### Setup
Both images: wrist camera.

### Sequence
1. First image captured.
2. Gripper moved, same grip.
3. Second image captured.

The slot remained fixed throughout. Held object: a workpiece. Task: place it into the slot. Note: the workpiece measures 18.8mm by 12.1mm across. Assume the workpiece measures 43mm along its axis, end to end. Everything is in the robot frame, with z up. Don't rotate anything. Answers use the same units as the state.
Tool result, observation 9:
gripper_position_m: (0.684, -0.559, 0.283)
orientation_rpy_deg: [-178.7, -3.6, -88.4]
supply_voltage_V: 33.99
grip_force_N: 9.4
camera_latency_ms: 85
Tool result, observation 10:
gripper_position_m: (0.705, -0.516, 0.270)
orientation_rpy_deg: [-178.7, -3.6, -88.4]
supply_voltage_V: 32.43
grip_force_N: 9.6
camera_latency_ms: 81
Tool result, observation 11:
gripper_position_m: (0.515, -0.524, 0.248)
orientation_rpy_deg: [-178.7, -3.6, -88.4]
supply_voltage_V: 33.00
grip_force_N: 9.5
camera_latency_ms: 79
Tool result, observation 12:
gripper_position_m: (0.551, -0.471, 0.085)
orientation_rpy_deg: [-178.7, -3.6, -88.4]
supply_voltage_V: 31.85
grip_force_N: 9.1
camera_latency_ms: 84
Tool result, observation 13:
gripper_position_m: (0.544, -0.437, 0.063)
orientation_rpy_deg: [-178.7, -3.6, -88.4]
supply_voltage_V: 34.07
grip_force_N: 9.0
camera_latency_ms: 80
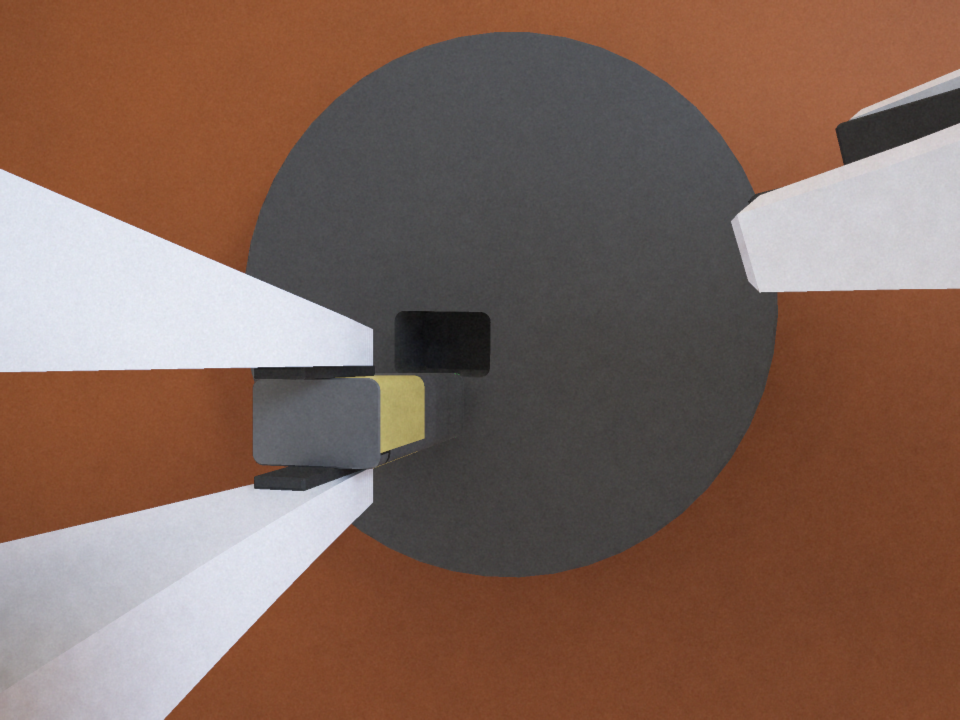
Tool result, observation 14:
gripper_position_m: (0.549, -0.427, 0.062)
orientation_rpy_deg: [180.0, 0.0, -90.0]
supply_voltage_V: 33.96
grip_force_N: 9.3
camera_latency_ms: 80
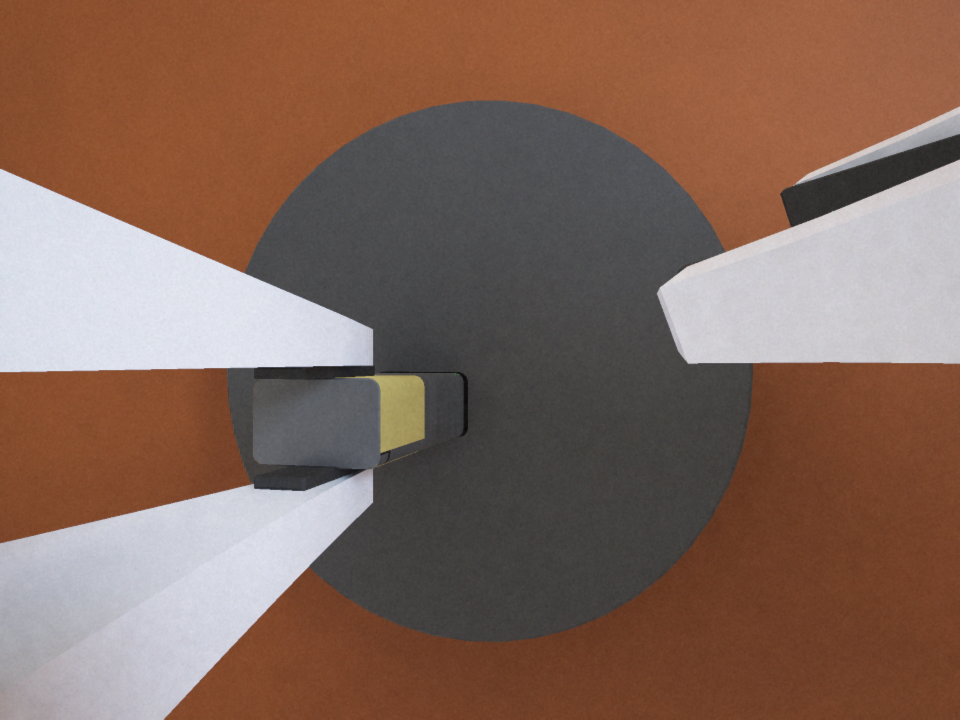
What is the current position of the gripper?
(0.549, -0.427, 0.062)

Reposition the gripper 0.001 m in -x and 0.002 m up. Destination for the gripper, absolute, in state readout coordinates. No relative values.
(0.548, -0.427, 0.064)

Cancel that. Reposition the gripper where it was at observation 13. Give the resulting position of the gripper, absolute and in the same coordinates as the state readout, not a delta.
(0.544, -0.437, 0.063)
